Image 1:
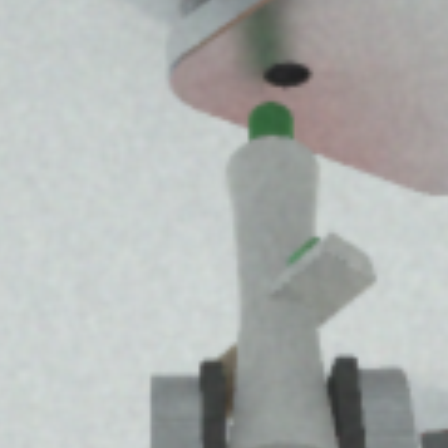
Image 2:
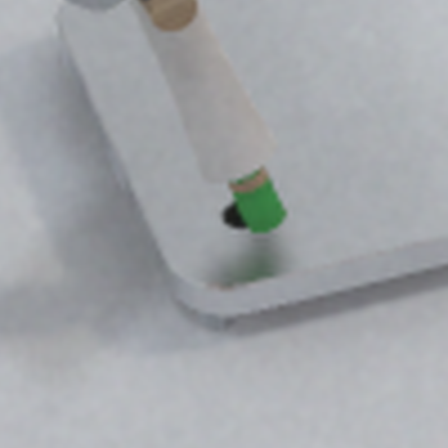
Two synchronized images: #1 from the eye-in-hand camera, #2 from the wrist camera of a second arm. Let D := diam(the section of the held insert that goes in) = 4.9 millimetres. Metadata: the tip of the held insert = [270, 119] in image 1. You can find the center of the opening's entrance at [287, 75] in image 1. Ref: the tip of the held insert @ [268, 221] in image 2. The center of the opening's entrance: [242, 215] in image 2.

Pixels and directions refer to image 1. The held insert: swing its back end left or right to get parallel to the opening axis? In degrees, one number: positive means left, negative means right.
-1
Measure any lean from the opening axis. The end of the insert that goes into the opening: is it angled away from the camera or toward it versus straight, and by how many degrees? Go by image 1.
Away from the camera, 24°
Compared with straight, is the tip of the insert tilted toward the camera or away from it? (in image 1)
The tip is tilted 24° away from the camera.
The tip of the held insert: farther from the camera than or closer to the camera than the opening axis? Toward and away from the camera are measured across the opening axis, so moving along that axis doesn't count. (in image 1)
farther
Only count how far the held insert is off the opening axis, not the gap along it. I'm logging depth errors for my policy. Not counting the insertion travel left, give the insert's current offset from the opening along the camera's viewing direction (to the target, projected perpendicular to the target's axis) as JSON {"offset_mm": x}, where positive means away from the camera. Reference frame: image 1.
{"offset_mm": 5}
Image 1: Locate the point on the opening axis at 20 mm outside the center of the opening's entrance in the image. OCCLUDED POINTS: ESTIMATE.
[299, 248]
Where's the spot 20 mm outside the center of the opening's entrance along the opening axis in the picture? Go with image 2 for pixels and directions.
[238, 86]
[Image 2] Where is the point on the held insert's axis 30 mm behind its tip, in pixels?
[167, 9]
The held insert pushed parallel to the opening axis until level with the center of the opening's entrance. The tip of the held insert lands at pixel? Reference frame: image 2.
[268, 237]
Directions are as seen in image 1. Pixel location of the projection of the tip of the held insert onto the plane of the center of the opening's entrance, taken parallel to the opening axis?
[269, 98]
